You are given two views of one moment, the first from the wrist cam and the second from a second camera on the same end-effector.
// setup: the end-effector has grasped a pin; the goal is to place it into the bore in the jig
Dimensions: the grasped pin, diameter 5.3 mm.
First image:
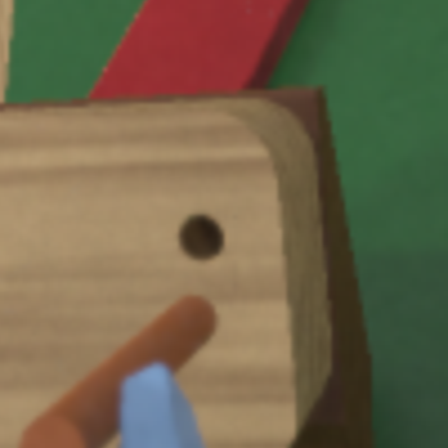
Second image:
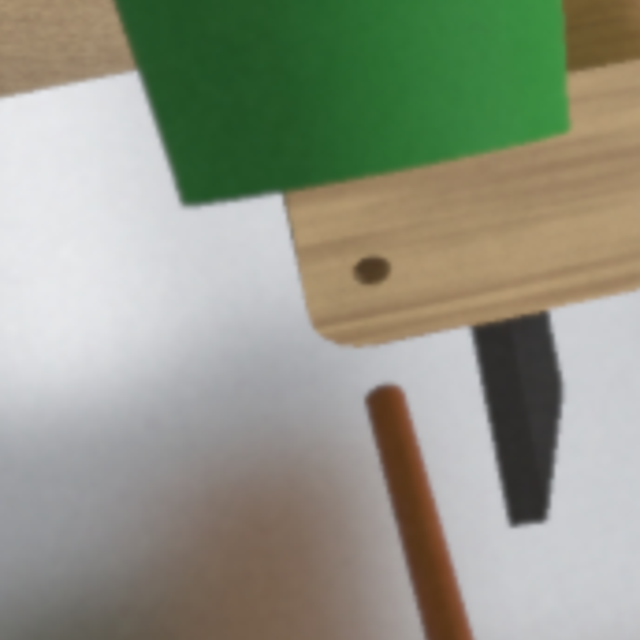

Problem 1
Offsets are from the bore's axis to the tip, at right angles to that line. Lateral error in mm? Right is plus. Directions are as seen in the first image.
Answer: 3.4 mm
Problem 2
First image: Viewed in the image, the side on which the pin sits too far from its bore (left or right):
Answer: Right
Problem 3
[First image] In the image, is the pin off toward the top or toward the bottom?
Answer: Bottom
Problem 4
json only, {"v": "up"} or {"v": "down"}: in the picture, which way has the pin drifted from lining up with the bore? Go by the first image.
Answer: {"v": "down"}
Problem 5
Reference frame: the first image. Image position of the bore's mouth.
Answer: (201, 238)
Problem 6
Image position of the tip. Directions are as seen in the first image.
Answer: (193, 319)
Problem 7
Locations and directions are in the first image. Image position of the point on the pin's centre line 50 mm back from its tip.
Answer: (96, 409)
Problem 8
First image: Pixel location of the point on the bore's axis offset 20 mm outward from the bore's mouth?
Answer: (175, 255)
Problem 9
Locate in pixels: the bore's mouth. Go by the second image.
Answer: (370, 271)
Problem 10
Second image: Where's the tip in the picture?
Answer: (384, 398)
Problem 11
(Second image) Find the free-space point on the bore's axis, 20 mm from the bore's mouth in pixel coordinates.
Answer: (398, 376)
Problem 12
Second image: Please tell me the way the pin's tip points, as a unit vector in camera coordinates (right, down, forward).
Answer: [-0.20, -0.60, 0.78]
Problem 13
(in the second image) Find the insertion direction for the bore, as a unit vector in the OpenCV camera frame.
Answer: [-0.19, -0.61, 0.77]
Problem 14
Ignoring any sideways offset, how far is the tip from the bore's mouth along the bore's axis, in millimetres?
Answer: 28.2 mm
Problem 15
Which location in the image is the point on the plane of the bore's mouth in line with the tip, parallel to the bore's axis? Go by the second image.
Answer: (346, 245)
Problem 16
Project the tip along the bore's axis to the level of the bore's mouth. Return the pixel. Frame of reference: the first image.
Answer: (229, 288)
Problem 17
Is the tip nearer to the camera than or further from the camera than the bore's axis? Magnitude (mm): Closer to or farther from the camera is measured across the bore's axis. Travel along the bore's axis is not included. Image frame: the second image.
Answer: Nearer, 6.3 mm
